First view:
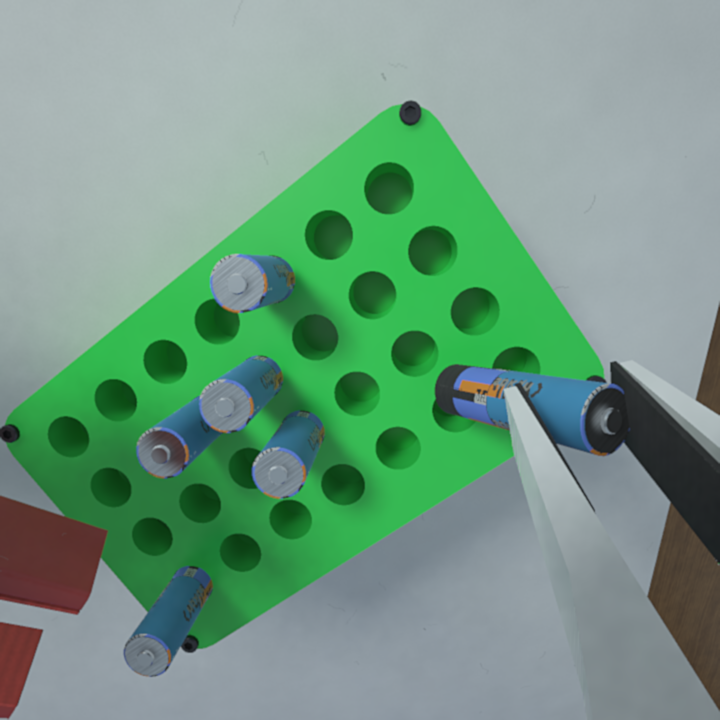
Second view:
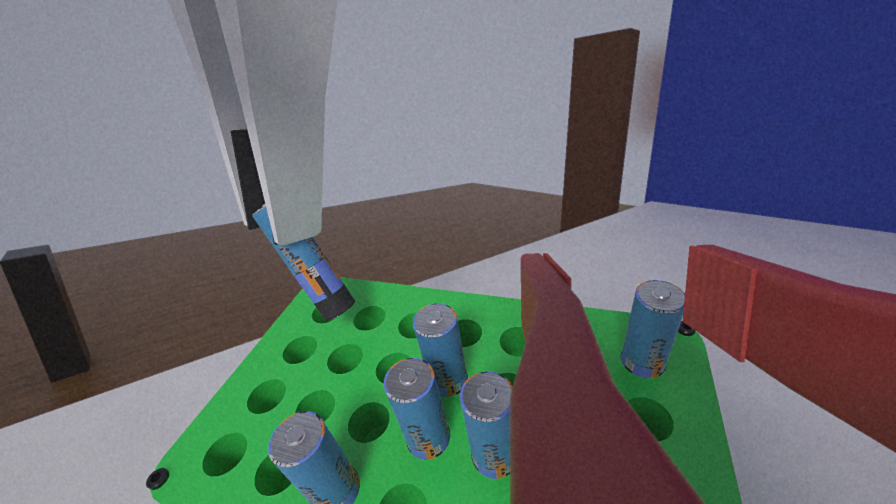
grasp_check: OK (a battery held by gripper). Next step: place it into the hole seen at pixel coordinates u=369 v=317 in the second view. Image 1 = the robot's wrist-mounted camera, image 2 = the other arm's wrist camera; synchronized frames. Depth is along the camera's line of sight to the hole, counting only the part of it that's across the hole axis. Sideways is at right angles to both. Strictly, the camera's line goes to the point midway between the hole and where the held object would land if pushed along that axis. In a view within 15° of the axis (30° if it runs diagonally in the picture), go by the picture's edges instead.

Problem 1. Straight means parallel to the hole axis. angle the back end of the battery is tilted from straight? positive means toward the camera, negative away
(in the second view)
-28°
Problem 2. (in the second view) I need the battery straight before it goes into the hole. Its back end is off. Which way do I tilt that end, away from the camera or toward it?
Toward the camera.
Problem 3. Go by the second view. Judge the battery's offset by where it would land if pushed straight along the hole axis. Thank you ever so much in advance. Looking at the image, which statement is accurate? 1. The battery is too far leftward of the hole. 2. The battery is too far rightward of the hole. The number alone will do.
1
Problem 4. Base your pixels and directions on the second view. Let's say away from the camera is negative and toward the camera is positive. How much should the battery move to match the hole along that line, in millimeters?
-4.0 mm
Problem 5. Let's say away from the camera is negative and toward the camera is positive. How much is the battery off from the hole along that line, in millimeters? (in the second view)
+4.0 mm
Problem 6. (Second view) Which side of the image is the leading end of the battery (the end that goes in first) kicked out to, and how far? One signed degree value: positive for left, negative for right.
-11°
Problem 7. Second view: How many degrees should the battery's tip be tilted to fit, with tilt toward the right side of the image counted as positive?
-11°
